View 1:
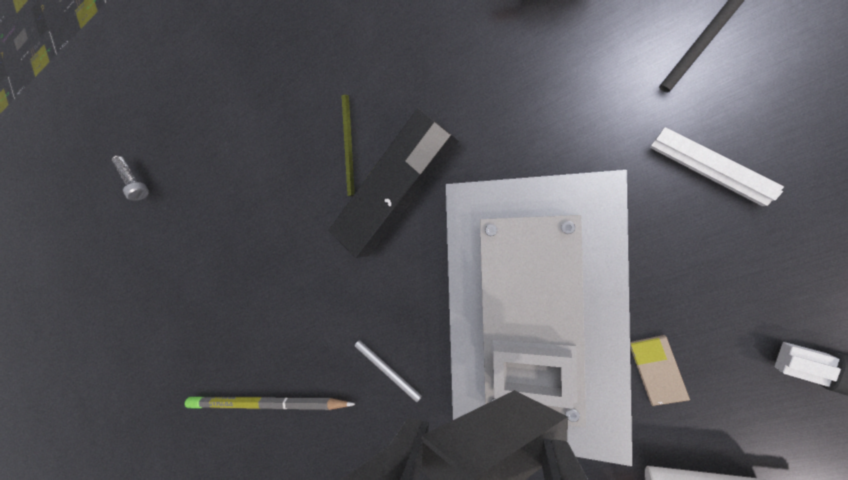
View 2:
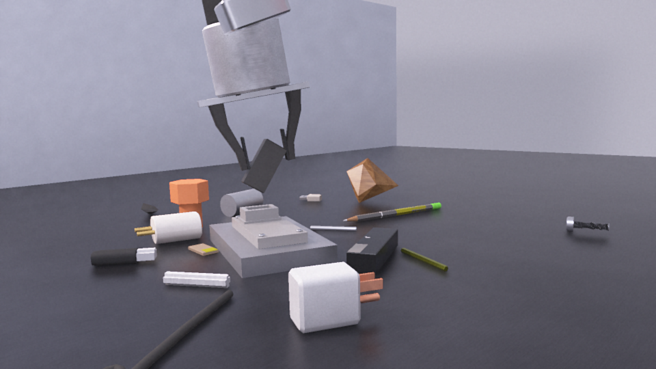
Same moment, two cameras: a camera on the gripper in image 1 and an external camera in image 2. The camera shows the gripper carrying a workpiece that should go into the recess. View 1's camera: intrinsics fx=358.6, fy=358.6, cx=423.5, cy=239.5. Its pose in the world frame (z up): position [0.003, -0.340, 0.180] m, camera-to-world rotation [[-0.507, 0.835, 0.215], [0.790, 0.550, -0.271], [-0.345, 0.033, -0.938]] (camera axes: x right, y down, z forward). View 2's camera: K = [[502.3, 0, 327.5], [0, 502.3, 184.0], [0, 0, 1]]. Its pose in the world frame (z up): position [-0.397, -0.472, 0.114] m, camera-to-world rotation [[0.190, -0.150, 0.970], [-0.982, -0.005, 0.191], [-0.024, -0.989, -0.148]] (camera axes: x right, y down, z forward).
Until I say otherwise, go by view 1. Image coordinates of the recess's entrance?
(531, 379)
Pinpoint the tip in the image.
(540, 416)
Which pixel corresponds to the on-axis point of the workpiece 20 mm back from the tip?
(506, 437)
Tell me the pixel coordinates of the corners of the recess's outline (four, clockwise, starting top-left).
(503, 361), (561, 367), (562, 397), (504, 390)
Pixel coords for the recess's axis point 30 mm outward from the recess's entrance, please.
(526, 412)
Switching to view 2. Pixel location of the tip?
(252, 187)
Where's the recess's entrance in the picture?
(258, 207)
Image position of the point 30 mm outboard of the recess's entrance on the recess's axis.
(257, 177)
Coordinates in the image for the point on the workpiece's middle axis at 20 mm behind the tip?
(261, 169)
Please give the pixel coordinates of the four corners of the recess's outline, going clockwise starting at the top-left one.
(245, 207), (268, 205), (272, 207), (248, 209)
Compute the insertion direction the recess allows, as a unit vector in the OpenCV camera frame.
[0.02, 0.99, 0.15]
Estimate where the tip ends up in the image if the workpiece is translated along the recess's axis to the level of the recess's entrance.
(253, 206)
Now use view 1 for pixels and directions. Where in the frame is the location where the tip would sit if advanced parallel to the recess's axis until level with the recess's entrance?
(542, 394)
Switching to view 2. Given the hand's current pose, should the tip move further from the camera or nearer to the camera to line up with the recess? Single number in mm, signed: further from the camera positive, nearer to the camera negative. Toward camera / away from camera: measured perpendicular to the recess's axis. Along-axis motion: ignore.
-4.9
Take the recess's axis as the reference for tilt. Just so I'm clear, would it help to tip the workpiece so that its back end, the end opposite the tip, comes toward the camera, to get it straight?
Yes
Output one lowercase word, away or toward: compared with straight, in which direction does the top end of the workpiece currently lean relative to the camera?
away
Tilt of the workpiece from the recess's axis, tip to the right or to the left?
left
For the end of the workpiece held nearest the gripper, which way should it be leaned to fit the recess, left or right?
left
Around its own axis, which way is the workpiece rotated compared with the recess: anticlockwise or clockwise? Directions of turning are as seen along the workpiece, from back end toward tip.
clockwise
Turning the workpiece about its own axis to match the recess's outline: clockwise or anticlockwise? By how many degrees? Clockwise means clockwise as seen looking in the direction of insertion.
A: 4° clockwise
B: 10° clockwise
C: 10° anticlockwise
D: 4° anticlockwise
D
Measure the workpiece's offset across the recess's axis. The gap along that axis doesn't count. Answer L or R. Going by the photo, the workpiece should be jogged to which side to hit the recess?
R
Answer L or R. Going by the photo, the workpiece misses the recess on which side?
L
